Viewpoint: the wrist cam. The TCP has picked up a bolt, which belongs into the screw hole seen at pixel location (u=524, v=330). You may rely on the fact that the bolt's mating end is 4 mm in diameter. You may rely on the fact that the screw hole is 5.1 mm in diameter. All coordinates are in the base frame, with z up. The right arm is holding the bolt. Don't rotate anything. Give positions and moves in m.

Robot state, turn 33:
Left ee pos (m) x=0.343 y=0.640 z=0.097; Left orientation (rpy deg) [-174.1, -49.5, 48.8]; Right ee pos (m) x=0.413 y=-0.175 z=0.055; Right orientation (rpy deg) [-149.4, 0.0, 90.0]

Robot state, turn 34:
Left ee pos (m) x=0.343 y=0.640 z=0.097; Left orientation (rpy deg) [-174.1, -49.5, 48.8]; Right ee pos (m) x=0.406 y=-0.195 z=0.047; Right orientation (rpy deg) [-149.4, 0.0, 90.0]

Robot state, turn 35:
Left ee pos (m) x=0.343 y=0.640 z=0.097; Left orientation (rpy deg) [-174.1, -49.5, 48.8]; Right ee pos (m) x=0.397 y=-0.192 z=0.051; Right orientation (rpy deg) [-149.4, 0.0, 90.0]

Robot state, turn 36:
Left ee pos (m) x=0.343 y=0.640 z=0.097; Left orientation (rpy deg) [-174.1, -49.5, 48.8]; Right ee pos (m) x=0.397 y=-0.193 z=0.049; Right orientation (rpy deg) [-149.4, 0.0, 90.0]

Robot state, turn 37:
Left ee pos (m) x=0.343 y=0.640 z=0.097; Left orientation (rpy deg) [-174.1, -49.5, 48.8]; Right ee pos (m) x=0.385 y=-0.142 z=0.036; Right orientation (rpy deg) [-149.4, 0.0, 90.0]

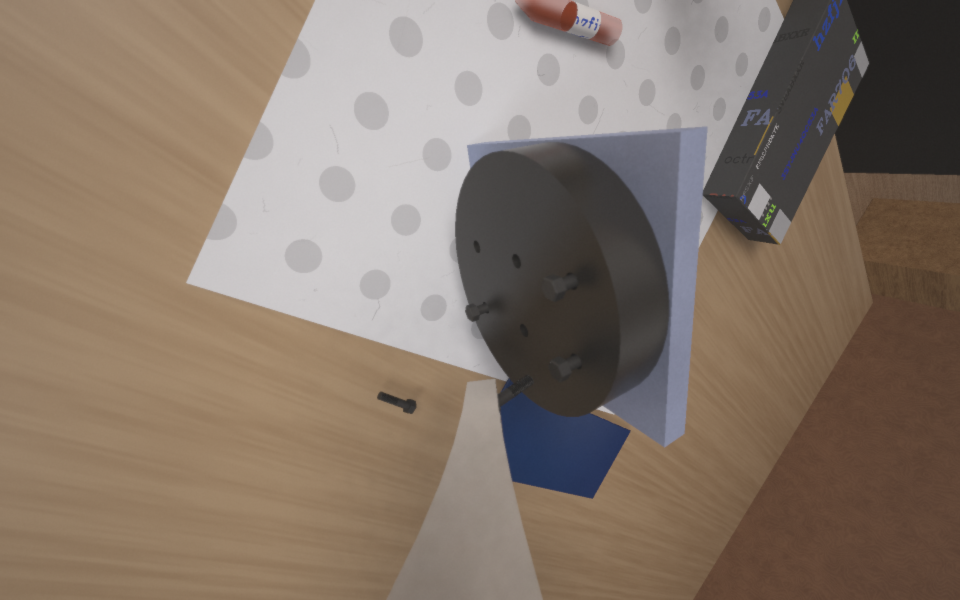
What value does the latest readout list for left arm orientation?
[-174.1, -49.5, 48.8]
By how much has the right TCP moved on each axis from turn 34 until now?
x=-0.021 y=0.053 z=-0.011
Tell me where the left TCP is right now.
x=0.343 y=0.640 z=0.097
